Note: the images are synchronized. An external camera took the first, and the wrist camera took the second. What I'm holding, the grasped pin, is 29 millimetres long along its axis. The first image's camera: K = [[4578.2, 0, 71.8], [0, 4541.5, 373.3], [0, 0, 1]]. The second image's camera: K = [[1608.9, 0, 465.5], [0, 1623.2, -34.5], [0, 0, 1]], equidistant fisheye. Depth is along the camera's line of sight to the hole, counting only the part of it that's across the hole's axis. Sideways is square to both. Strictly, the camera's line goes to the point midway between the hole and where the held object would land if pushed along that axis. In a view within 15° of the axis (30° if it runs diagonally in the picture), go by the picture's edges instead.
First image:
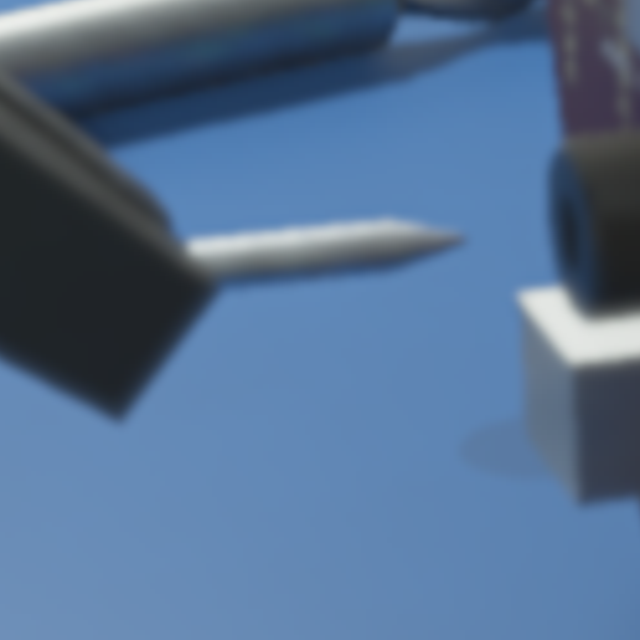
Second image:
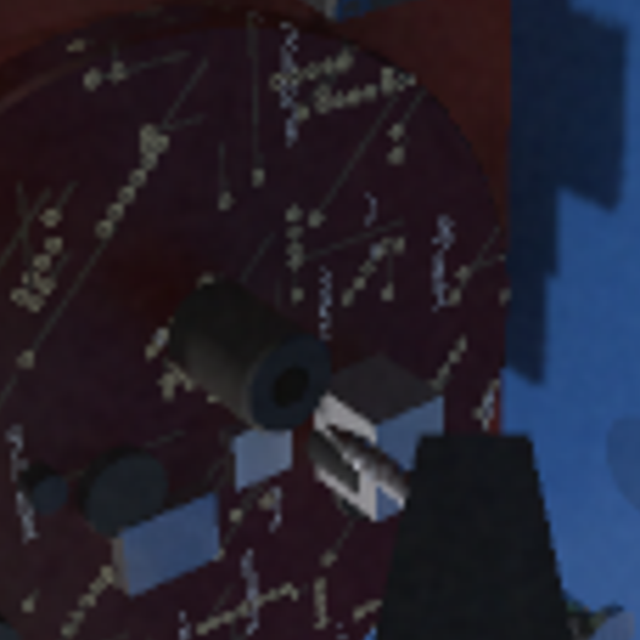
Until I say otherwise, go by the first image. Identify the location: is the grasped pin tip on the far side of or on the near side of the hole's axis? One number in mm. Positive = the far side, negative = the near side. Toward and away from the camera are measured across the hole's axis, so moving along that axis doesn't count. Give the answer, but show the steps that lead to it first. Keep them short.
The first image: leading end at x=465, y=239, hole at x=568, y=233
The second image: leading end at x=327, y=424, hole at x=290, y=386
Let g be the gap along the axis, d the offset away from the first image's camera, and s the offset downward in the first image
s ≈ -0.3 mm
In the first image it looks 4.6 mm out along the axis: 0.97 g + 0.23 d = 4.6
In the second image it looks 3.8 mm out along the axis: 0.72 g + 0.65 d + 0.25 s = 3.8
Solving: g = 4.5 mm, d = 1.0 mm
So: 1.0
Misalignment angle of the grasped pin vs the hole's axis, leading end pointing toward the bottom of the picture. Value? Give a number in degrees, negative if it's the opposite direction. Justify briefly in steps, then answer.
Leading end at x=465, y=239
10 mm back along its center line: x=245, y=263
If it were straight, that would be at x=247, y=266
The difference has a component of 3.6 px toward the top of the picture
At about 22.2 px/mm, that's 3.6 / 22.2 = 0.2 mm
Its rear end leans asin(0.2 / 10) = 1° that way, so its leading end points toward the bottom of the picture
So: 1
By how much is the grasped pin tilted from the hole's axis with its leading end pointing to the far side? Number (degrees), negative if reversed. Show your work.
If it were straight, the grasped pin would be seen about 78° from end-on
It's seen about 81° from end-on
Its rear end leans 81 - 78 = 3° to the far side, so its leading end points to the near side
So: -3
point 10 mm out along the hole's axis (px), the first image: x=350, y=260
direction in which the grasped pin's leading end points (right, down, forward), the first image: [0.99, -0.11, 0.06]
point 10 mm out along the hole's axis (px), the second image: x=371, y=446
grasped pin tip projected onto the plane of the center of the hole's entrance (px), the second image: x=291, y=398
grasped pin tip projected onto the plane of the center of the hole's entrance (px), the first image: x=562, y=227
